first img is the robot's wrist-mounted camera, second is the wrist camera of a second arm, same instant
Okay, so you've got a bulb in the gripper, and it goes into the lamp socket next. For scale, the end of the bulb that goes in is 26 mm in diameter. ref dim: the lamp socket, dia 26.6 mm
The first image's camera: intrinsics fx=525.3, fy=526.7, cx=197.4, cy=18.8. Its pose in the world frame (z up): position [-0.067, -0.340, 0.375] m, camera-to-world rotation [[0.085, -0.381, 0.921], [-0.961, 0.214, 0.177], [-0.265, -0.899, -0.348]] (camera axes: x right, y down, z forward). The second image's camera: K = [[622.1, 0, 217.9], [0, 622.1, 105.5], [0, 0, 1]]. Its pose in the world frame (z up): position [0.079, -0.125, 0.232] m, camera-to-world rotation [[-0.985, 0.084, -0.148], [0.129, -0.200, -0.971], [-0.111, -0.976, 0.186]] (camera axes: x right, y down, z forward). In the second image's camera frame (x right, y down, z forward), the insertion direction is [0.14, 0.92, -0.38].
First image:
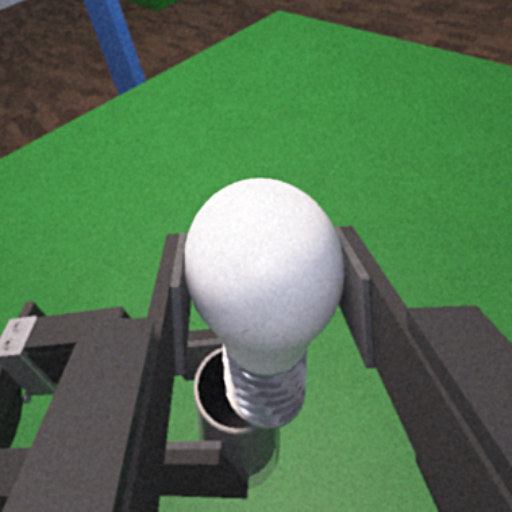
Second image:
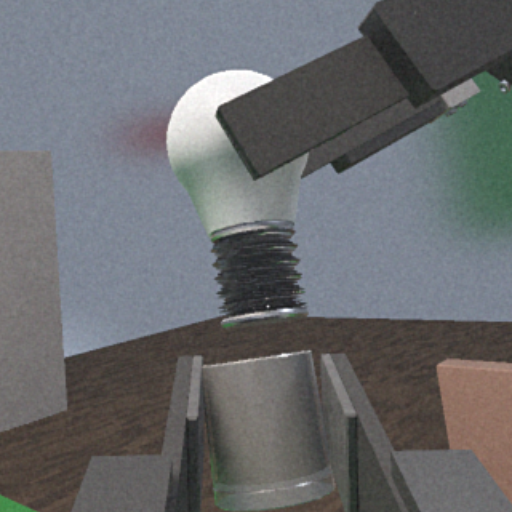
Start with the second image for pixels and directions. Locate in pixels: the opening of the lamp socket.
[255, 358]
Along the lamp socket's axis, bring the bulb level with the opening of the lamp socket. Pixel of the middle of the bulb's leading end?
[270, 356]
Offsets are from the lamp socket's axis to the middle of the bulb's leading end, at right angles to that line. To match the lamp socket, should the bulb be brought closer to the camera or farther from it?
Closer
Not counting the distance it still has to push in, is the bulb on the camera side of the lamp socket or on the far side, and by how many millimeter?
On the far side, 10.8 mm.
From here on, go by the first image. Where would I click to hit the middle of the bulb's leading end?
[265, 387]
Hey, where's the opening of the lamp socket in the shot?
[236, 385]
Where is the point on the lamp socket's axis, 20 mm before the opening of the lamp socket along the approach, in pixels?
[233, 345]
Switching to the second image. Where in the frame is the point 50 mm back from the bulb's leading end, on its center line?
[239, 154]
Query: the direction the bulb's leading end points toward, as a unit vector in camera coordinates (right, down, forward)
[0.13, 0.92, -0.38]
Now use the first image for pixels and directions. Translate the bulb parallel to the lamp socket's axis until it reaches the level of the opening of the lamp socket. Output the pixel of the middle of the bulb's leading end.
[266, 405]
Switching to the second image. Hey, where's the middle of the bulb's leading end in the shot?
[265, 322]
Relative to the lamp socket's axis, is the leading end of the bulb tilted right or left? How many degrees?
0 degrees
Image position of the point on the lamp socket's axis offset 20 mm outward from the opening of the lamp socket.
[243, 279]
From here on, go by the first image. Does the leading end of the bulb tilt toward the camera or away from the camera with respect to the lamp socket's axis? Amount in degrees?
0 degrees
